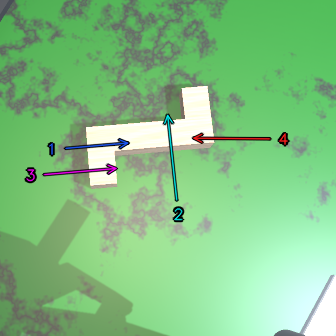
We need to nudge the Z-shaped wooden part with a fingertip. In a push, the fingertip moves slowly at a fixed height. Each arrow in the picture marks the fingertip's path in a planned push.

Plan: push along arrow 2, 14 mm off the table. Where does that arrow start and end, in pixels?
From [176, 200] to [167, 115]

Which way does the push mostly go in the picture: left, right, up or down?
up

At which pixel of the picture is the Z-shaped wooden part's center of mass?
[149, 137]

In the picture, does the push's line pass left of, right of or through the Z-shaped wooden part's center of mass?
Right of it

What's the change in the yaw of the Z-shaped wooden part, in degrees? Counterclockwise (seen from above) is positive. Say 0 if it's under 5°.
33
